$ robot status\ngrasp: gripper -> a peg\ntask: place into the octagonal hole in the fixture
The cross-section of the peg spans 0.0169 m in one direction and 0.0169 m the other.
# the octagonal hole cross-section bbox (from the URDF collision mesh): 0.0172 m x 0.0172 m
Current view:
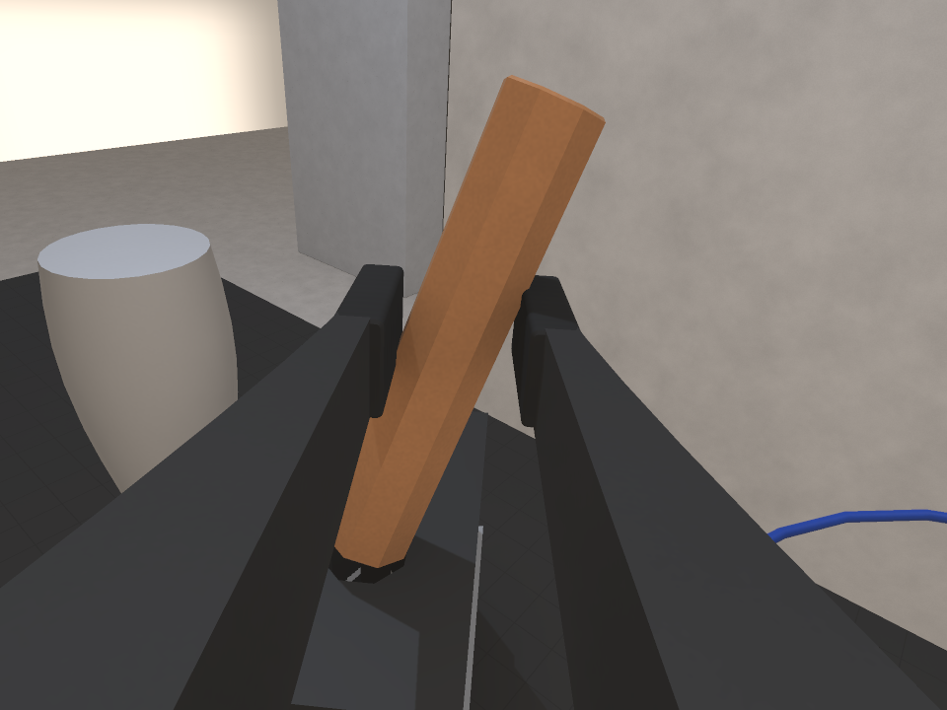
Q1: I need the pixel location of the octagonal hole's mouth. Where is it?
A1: (365, 548)
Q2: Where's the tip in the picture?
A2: (365, 537)
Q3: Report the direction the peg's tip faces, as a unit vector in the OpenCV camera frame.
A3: [-0.39, 0.86, 0.32]
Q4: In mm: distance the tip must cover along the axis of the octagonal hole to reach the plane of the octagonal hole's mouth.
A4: 3 mm
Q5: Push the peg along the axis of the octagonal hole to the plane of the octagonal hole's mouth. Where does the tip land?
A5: (365, 548)
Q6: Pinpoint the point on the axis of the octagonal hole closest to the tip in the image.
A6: (365, 537)
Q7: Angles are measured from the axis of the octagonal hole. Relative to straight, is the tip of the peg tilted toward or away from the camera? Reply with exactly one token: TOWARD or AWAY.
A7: TOWARD
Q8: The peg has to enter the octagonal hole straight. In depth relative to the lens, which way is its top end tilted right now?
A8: Away from the lens
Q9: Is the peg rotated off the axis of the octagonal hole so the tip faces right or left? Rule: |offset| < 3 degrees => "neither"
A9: Left
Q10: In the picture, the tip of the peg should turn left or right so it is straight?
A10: right
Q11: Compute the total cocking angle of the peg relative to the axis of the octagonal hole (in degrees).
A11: 21.4
